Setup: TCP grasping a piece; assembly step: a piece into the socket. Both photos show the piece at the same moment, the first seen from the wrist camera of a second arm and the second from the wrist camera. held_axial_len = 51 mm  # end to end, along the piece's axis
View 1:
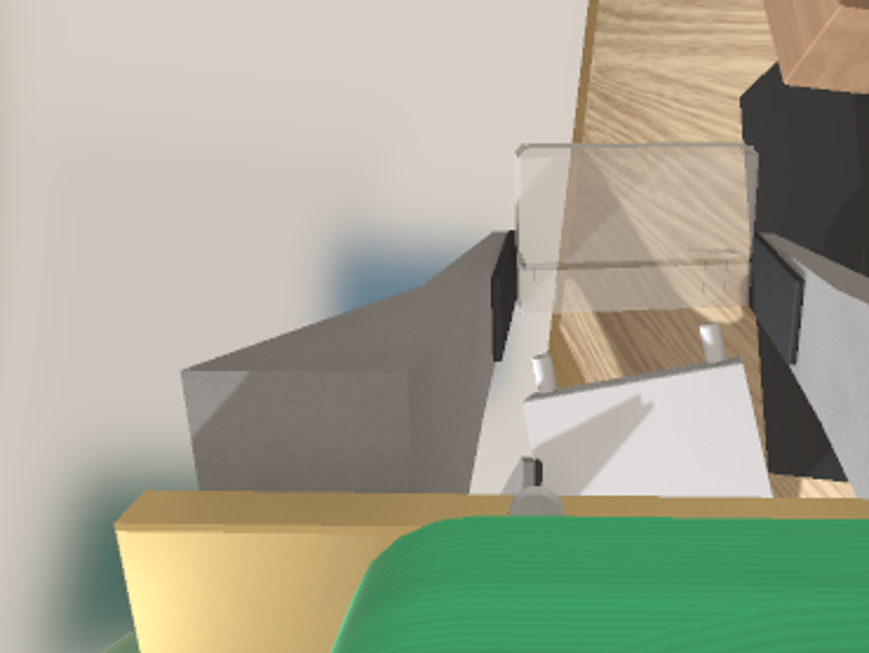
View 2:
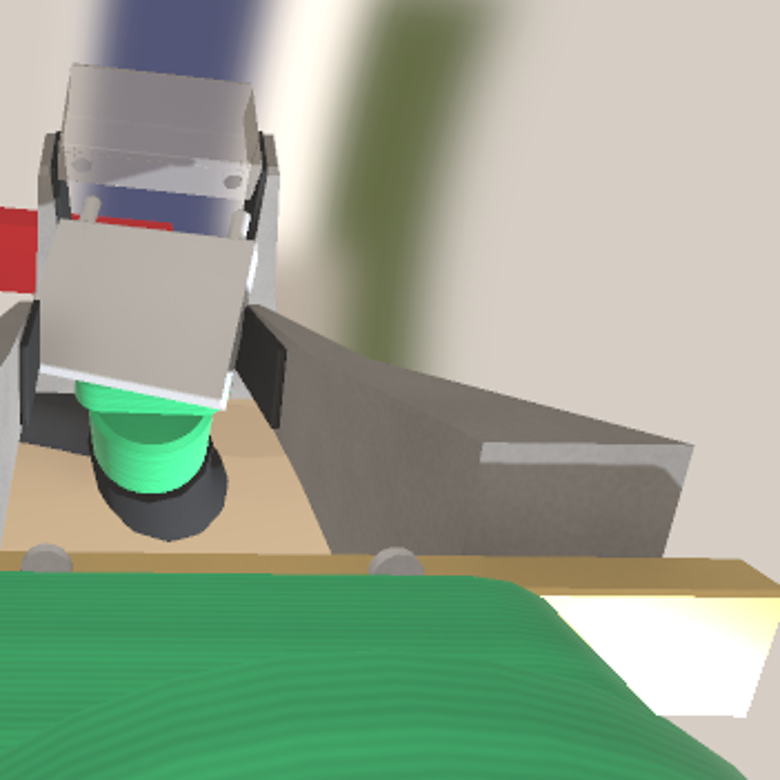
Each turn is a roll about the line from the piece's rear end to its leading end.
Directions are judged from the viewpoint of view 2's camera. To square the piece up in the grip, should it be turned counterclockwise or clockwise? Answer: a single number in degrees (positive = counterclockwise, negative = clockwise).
-18
